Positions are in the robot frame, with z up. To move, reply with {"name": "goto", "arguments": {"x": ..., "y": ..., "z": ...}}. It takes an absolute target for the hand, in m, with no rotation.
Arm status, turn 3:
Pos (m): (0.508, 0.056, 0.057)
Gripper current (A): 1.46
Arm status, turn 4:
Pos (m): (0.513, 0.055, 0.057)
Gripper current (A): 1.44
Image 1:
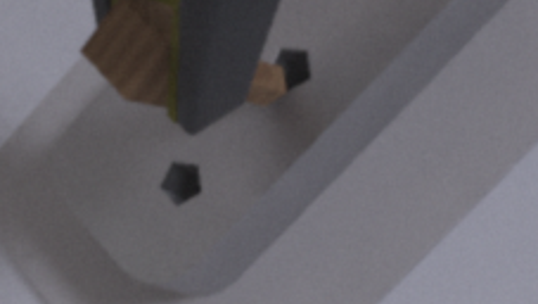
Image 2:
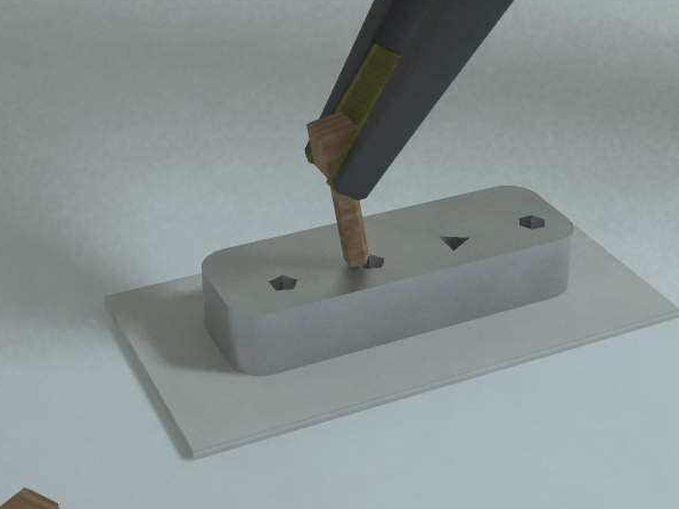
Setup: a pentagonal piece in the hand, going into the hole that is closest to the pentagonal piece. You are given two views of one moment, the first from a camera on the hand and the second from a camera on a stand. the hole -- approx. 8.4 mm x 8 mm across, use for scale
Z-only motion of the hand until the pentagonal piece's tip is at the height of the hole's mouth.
{"name": "goto", "arguments": {"x": 0.513, "y": 0.055, "z": 0.055}}

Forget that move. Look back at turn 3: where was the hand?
(0.508, 0.056, 0.057)

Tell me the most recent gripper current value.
1.44 A
